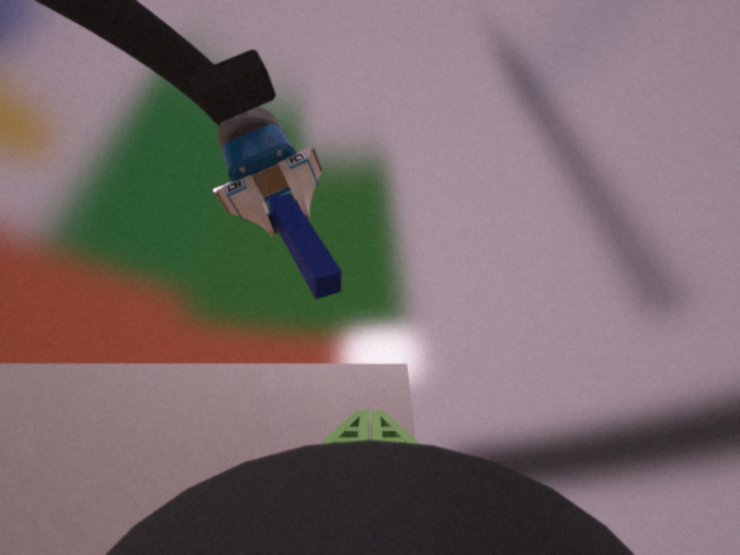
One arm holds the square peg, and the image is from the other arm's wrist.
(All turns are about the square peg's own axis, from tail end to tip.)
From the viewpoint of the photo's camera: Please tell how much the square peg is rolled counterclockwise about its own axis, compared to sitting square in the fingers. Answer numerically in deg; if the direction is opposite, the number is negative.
-18.2

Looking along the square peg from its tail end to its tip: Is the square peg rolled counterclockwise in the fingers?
Yes

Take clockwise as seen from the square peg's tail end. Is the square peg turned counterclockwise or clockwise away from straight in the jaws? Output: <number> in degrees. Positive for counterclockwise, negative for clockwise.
18.2
